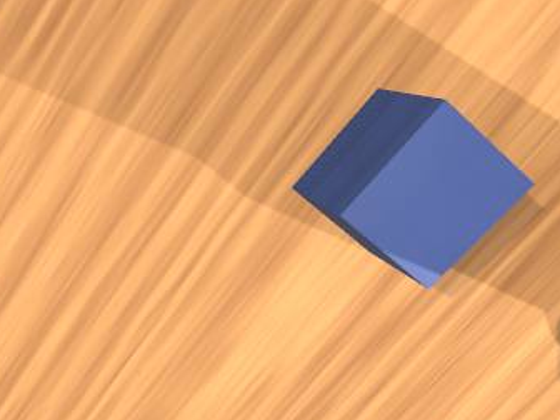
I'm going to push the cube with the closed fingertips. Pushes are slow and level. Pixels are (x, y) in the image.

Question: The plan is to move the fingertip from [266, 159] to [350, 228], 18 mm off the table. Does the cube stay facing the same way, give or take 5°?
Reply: No

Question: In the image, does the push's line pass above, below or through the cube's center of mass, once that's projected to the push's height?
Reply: Below it

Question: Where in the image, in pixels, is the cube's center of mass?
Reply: [402, 186]

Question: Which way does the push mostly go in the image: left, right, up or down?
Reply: right
